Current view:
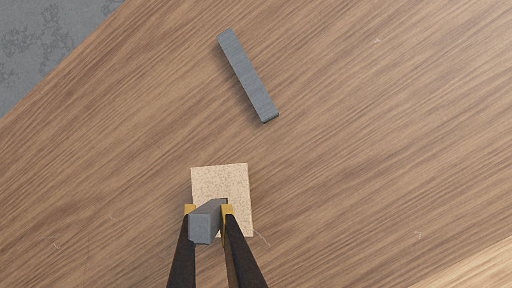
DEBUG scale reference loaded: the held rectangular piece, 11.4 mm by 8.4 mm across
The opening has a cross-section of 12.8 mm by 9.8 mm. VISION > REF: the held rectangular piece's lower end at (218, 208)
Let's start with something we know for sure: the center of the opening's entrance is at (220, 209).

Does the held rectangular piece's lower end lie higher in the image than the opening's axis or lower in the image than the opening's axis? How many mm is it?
1 mm higher
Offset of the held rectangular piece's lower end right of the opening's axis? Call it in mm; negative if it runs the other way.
0
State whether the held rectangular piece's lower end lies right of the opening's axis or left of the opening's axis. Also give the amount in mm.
0 mm
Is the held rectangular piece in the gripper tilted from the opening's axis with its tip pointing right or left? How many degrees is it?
6.2° left
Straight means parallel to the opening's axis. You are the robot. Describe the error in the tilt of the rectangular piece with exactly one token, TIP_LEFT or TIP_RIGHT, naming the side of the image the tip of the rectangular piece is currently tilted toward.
TIP_LEFT
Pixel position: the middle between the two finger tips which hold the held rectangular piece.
(207, 215)
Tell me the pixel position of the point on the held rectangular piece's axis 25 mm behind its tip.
(213, 214)
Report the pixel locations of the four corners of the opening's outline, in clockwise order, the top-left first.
(211, 199), (227, 198), (229, 220), (212, 220)
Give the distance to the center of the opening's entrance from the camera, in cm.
18.4 cm
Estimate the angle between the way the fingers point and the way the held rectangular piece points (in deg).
27.9
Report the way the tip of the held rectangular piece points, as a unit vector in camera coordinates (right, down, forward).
[0.20, 0.01, 0.98]
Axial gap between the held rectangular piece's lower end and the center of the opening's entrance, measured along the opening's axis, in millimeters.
Unclear when looking along the axis: probably 0 to 8 mm. A look from the side would help.
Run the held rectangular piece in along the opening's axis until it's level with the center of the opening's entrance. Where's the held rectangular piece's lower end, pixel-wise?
(220, 208)
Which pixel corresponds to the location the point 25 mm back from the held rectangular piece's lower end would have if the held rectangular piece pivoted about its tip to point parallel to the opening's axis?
(207, 213)
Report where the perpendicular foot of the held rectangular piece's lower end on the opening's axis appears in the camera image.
(218, 210)
